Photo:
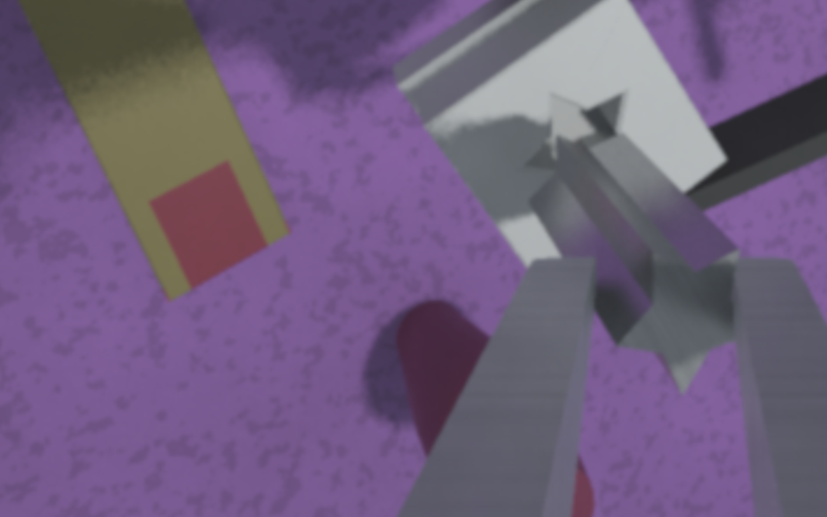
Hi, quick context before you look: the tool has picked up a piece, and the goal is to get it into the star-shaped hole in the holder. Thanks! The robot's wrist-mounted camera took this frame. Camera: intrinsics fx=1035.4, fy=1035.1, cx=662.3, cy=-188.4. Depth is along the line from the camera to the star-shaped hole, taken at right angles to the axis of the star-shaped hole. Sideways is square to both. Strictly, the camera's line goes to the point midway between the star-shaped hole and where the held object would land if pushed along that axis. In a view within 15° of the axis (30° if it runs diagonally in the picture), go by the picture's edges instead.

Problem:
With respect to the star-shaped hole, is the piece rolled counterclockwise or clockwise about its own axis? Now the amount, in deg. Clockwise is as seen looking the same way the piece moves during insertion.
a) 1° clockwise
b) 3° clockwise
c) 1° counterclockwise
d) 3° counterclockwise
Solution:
b
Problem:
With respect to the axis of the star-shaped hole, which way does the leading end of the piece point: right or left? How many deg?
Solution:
4° left
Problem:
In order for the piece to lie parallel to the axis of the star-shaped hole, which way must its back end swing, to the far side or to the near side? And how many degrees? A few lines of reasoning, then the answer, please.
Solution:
If it were straight, the piece would be seen about 32° from end-on
It's seen about 27° from end-on
Its back end leans 32 - 27 = 5° to the near side, so its leading end points to the far side
Answer: 5° to the far side
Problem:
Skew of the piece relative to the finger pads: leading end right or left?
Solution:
left
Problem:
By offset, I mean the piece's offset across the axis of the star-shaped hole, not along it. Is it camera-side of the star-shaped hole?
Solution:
Yes.
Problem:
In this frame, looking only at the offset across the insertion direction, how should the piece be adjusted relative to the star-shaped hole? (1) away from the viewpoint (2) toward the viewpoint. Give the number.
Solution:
1
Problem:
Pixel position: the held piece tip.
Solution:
(585, 181)
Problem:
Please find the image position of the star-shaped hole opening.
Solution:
(584, 145)
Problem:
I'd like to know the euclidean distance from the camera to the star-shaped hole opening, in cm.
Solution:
15.9 cm
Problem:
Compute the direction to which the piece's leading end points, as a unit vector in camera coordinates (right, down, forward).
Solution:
[-0.36, -0.03, 0.93]
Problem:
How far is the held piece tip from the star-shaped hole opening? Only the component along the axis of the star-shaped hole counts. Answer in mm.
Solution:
10.9 mm
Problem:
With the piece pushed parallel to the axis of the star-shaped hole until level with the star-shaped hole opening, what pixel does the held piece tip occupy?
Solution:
(564, 146)
